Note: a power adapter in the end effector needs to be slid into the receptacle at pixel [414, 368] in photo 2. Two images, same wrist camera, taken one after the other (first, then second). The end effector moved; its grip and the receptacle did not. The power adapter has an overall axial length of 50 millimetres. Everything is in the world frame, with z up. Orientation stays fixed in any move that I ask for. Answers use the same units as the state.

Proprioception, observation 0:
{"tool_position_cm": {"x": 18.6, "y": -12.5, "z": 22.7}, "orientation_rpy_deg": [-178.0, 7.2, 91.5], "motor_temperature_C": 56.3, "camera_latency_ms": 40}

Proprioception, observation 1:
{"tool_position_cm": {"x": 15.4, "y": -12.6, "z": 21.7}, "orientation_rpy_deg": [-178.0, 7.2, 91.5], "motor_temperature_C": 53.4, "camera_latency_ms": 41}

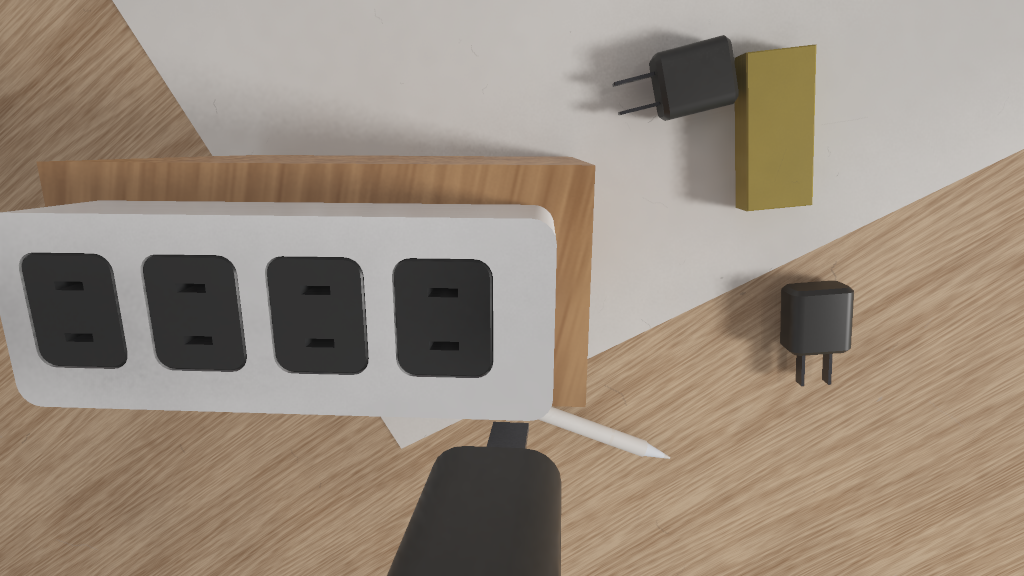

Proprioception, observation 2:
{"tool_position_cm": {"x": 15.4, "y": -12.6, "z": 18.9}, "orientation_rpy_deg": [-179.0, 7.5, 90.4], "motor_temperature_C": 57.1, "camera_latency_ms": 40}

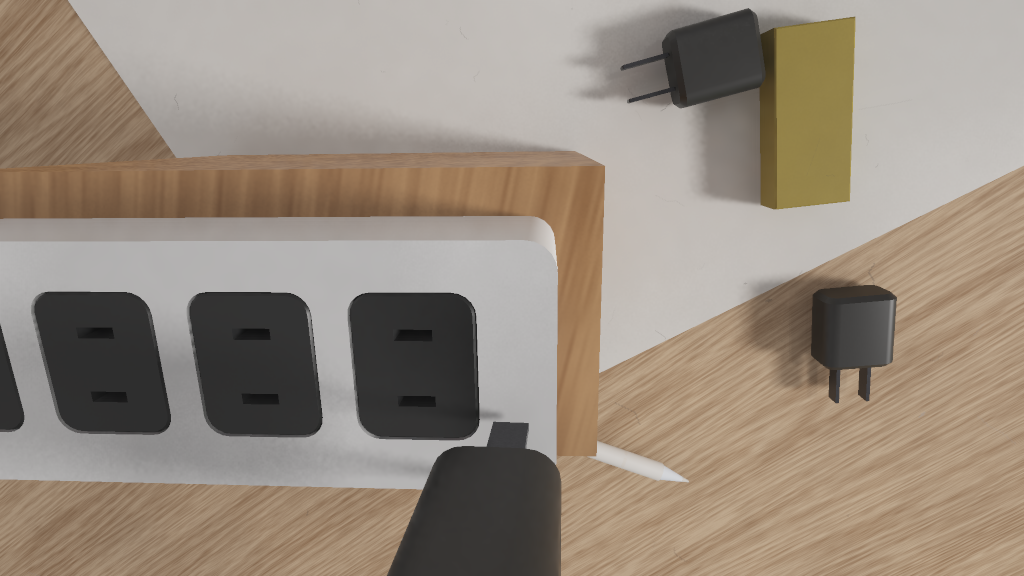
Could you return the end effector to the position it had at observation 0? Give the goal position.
{"x": 18.6, "y": -12.5, "z": 22.7}
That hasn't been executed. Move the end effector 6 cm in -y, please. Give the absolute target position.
{"x": 15.4, "y": -18.6, "z": 18.9}
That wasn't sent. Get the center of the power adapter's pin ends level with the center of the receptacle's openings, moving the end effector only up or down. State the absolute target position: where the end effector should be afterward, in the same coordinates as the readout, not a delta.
{"x": 15.4, "y": -12.6, "z": 18.7}
